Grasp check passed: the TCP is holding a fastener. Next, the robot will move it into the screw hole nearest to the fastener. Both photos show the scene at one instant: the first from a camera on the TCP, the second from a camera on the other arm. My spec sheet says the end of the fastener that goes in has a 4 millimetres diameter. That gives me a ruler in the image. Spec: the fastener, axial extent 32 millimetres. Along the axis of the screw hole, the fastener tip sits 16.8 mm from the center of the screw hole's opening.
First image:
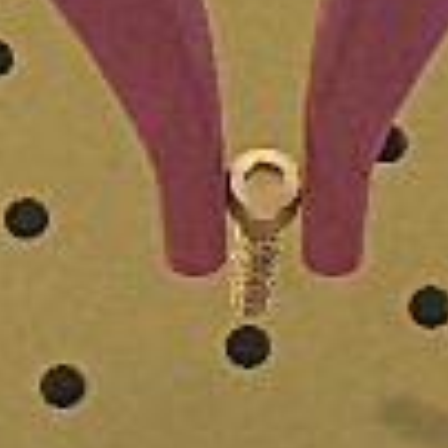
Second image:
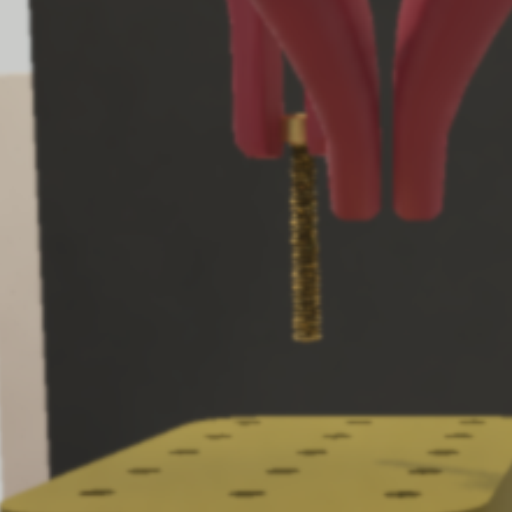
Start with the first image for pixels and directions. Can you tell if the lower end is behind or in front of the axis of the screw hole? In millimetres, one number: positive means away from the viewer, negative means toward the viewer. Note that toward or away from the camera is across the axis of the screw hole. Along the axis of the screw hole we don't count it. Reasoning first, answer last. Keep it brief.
The first image: lower end at [250, 298], screw hole at [248, 346]
The second image: lower end at [307, 338], screw hole at [312, 452]
Let g be the gap along the axis, d the offset away from the first image's camera, and s the offset to the right in the first image
s ≈ 0.4 mm
In the first image it looks 4.5 mm out along the axis: 0.36 g + 0.93 d = 4.5
In the second image it looks 16.4 mm out along the axis: 0.99 g + 0.12 d - 0.05 s = 16.4
Solving: g = 16.8 mm, d = -1.7 mm
Answer: -1.7

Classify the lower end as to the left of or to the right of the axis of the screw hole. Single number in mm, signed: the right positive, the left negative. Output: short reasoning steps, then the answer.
Lower end at [250, 298], screw hole at [248, 346]
Gap along the axis ≈ 16.8 mm
Pushed straight in, it lands at [252, 361]
Its miss has a component of 4.3 px to the right
Scale that way ≈ 9.76 px/mm
Offset = 4.3 / 9.76 = 0.4 mm
Answer: +0.4

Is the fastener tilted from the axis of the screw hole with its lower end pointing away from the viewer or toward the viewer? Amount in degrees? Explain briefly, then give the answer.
If it were straight, the fastener would be seen about 23° from end-on
It's seen about 17° from end-on
Its rear end leans 23 - 17 = 6° toward the viewer, so its lower end points away from the viewer
Answer: 6° away

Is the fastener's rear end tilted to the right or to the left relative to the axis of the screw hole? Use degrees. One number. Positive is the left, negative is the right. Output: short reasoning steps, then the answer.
Lower end at [250, 298]
30 mm back along its center line: [264, 188]
If it were straight, that would be at [246, 155]
The difference has a component of 16.3 px to the right
At about 12.51 px/mm, that's 16.3 / 12.51 = 1.3 mm
Its rear end leans asin(1.3 / 30) = 2° that way, so its lower end points to the left
Answer: -2
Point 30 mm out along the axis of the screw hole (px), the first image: [243, 224]
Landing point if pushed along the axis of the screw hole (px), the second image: [310, 453]
